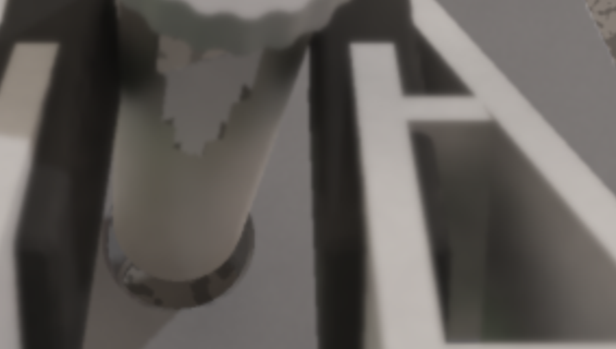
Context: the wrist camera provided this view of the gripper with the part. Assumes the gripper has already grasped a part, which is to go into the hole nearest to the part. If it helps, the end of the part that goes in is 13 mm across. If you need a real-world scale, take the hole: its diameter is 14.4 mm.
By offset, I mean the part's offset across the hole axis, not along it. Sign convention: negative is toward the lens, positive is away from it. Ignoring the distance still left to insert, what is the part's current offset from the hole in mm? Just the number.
1.1

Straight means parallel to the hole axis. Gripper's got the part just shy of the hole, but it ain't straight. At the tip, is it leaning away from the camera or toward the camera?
Away

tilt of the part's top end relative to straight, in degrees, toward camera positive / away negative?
+7°

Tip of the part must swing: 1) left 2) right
2

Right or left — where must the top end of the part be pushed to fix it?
It must be pushed to the left.

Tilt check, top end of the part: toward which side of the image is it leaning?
Right
